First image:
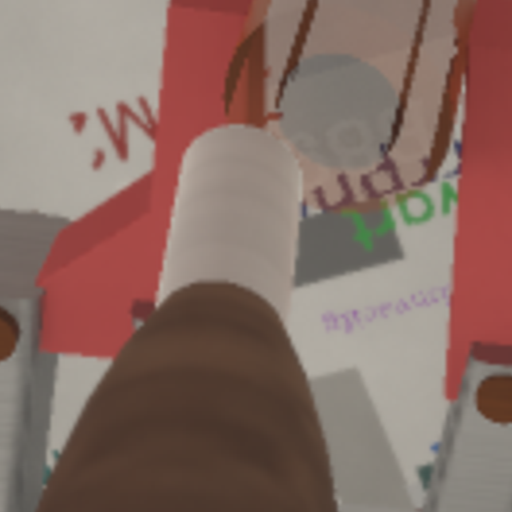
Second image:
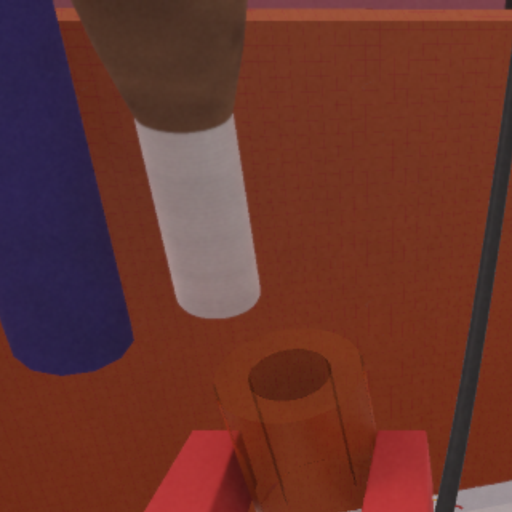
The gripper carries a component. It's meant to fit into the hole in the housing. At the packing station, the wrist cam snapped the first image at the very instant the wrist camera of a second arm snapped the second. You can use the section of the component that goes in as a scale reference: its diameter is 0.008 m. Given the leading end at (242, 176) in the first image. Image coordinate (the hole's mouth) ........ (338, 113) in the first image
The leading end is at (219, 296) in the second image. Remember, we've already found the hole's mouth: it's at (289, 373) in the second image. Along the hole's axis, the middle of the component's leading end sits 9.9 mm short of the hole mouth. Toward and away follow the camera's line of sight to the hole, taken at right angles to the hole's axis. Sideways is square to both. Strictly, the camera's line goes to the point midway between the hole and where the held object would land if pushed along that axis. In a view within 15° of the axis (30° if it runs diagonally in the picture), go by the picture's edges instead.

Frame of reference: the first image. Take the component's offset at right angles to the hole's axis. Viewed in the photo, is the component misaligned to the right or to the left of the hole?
Left
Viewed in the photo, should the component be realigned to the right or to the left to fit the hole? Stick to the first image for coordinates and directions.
Right
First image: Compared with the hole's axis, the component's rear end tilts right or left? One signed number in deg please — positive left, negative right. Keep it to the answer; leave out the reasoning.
-5
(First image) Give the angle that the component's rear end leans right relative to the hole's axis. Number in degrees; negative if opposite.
5
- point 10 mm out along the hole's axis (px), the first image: (318, 187)
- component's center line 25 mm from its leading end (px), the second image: (168, 35)
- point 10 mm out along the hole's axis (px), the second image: (269, 295)
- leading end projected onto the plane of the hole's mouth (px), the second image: (243, 372)
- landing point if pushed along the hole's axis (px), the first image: (266, 102)
